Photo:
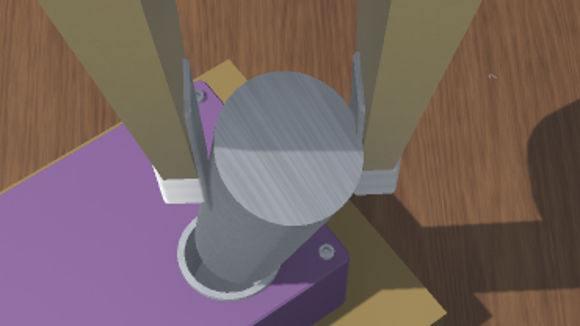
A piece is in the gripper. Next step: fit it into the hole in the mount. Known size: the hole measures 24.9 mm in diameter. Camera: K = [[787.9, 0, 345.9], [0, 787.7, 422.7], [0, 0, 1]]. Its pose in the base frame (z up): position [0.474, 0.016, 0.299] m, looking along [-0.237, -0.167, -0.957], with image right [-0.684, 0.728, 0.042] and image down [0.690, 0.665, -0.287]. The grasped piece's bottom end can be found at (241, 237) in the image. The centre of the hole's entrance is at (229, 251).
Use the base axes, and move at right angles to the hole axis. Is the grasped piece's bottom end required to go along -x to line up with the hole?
no
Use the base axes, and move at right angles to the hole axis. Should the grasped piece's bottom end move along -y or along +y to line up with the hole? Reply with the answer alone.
-y
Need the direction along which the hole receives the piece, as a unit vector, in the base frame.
[0.00, 0.00, -1.00]
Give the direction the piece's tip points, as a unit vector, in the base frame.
[-0.12, -0.36, -0.92]
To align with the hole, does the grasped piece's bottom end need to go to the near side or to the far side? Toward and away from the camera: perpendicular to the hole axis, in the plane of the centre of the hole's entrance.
far side
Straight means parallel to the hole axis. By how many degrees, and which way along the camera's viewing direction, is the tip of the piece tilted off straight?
22° away from the camera
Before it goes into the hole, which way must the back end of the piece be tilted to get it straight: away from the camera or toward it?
The back end must be tilted 22° away from the camera.
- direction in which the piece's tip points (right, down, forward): [-0.22, -0.06, 0.97]
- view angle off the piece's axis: 11 degrees
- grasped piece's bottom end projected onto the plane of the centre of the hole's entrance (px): (244, 254)
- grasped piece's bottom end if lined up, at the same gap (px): (226, 233)
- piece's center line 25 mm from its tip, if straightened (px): (232, 182)
